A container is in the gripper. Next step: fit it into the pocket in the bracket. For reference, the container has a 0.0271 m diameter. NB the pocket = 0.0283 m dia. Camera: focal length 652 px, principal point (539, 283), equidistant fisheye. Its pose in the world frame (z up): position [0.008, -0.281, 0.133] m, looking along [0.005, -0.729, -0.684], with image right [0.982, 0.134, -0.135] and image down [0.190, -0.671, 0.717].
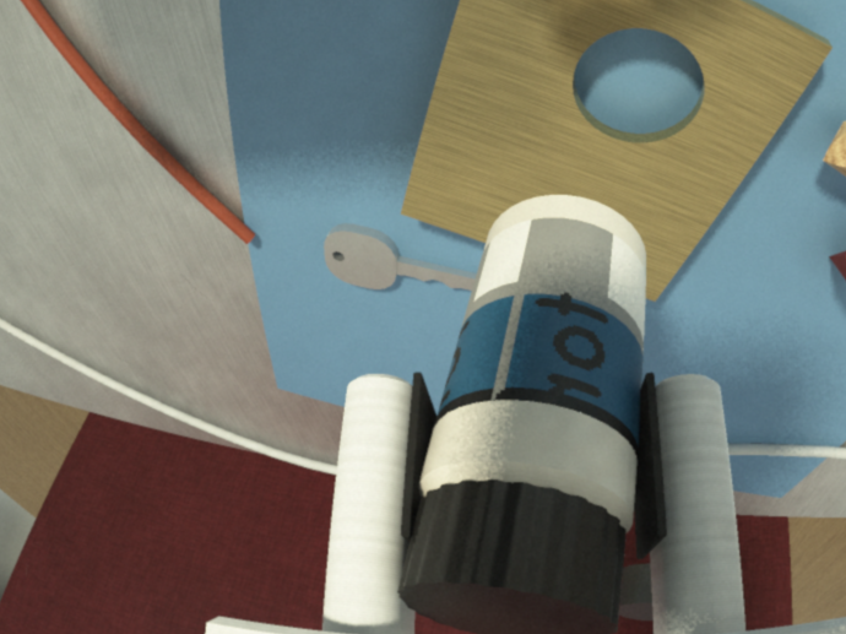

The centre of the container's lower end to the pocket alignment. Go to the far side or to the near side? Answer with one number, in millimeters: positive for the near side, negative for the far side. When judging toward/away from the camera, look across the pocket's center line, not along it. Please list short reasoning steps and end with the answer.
Leading end at (566, 250), pocket at (638, 88)
Gap along the axis ≈ 43.6 mm
Pushed straight in, it lands at (587, 116)
Its miss has a component of 32.8 px to the far side
Scale that way ≈ 3.94 px/mm
Offset = 32.8 / 3.94 = 8.3 mm
=> 8.3
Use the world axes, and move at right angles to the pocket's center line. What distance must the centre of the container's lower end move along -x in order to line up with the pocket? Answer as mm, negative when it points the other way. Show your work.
Move right ≈ 10.5 mm, along [0.99, 0.12, 0.00]
Move to the far side ≈ -8.3 mm, along [0.12, -0.99, 0.00]
x: 10.5 × 0.99 + -8.3 × 0.12 = 9.4 mm
=> -9.4
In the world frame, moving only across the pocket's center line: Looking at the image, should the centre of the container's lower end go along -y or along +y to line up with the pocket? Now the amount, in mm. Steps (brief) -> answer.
Move right ≈ 10.5 mm, along [0.99, 0.12, 0.00]
Move to the far side ≈ -8.3 mm, along [0.12, -0.99, 0.00]
y: 10.5 × 0.12 + -8.3 × -0.99 = 9.5 mm
=> +y, 9.5 mm
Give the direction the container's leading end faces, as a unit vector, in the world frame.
[0.00, 0.00, -1.00]
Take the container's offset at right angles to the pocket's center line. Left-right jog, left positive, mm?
-10.5 mm
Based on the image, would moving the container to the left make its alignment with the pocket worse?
Yes
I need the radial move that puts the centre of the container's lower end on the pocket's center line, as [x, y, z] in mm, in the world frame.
[9.4, 9.6, 0.0]
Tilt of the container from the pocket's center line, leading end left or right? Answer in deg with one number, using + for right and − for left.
0
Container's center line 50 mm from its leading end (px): (521, 529)
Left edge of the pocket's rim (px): (572, 82)
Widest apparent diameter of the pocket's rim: 132 px
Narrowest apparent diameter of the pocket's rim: 114 px
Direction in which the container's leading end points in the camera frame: [0.14, -0.72, 0.68]
